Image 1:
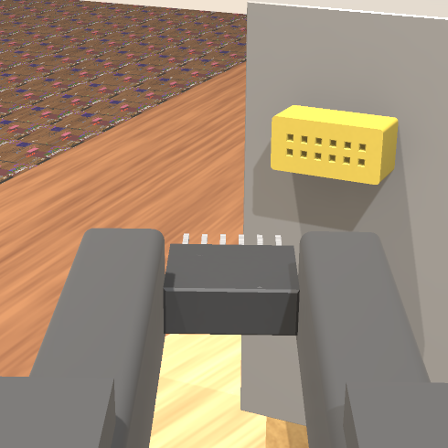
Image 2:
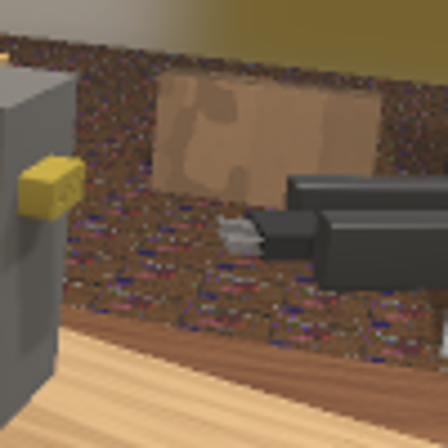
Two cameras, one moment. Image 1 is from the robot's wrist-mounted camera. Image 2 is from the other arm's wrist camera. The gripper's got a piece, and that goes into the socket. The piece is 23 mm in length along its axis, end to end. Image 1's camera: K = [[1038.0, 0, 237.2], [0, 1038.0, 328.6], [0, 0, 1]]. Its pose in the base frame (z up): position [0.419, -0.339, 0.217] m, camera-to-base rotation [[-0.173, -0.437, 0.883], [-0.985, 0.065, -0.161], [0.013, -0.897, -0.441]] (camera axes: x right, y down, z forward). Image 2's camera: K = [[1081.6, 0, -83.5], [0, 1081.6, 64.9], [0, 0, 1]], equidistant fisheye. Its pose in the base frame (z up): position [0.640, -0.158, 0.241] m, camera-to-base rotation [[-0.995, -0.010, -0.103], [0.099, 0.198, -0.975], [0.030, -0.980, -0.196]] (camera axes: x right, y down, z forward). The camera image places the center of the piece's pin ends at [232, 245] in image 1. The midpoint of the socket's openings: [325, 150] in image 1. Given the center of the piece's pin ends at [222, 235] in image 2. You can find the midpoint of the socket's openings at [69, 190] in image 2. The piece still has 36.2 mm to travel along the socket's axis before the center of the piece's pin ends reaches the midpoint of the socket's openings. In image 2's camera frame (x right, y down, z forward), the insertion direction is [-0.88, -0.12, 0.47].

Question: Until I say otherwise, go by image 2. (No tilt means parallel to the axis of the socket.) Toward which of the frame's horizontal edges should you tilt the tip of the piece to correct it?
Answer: Toward the top edge
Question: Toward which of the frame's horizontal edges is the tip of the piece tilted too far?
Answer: Toward the bottom edge
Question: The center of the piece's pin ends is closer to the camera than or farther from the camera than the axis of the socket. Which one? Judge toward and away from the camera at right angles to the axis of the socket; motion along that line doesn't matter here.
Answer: farther
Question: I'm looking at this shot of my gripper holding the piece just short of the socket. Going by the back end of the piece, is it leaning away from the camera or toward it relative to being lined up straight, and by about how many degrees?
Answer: Away from the camera, 23°
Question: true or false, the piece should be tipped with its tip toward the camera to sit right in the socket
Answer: false
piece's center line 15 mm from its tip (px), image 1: [231, 287]
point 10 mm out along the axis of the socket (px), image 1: [303, 166]
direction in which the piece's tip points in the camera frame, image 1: [0.00, -0.43, 0.90]
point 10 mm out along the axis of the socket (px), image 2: [110, 197]
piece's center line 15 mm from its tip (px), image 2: [289, 236]
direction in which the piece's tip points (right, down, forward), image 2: [-1.00, -0.03, 0.07]
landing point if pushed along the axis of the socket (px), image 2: [67, 208]
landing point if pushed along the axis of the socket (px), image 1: [322, 174]
